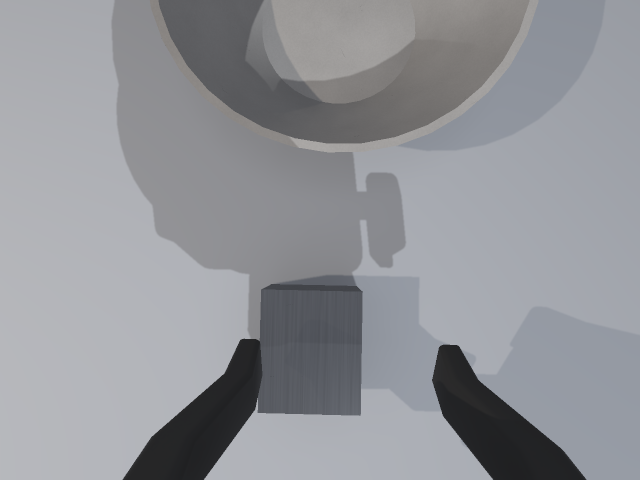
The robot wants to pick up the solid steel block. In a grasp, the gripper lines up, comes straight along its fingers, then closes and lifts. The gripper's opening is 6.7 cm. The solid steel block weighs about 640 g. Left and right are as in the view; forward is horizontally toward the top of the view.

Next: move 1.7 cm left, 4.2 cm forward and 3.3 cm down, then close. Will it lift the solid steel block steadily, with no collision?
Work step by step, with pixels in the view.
Open fingertips: (236, 251) and (377, 255)
Their height above the table: 2.2 cm
Way in: clear.
The fingers overlap it by 1.9 cm from their tips.
They only catch its edge, so the first finger pushes it aside.
Answer: No.

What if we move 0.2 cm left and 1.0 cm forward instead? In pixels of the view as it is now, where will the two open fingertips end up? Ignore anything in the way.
(256, 333) and (429, 338)
